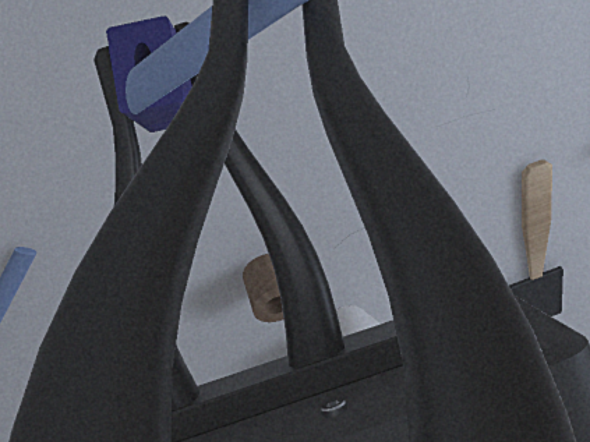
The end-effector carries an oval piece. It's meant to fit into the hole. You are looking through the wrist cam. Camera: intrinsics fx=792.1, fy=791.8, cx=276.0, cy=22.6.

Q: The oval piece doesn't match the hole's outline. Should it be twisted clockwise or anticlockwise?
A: anticlockwise

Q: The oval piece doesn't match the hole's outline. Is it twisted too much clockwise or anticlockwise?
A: clockwise

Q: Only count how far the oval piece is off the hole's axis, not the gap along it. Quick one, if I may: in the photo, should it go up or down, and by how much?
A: Up, 9.2 mm

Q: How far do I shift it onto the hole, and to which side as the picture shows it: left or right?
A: 1.9 mm to the left

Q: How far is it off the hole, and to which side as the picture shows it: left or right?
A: 1.9 mm to the right

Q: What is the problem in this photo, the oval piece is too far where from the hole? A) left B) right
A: B

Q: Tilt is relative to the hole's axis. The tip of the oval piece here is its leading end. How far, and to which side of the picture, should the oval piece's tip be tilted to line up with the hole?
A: 32° to the right

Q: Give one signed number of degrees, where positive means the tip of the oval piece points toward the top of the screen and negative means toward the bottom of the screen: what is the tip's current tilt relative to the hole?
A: -8

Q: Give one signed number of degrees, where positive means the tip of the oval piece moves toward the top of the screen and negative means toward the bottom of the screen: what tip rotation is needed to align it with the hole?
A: 8

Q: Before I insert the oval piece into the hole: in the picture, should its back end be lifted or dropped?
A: Dropped
